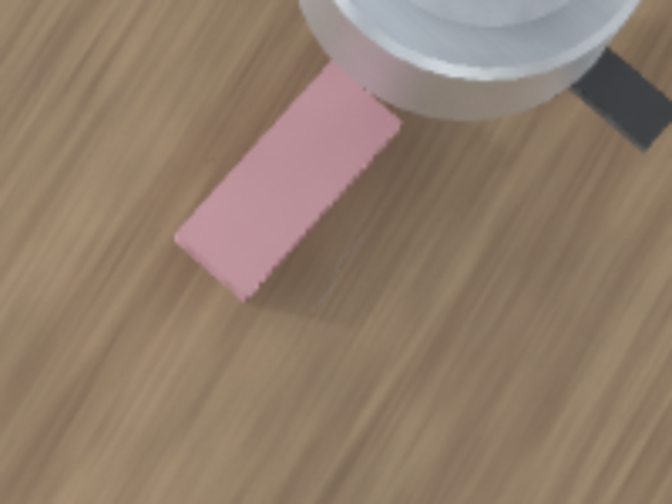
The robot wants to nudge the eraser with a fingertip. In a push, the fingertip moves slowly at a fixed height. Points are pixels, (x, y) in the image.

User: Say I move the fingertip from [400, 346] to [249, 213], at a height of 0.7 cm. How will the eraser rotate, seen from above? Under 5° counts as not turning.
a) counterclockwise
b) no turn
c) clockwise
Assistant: c
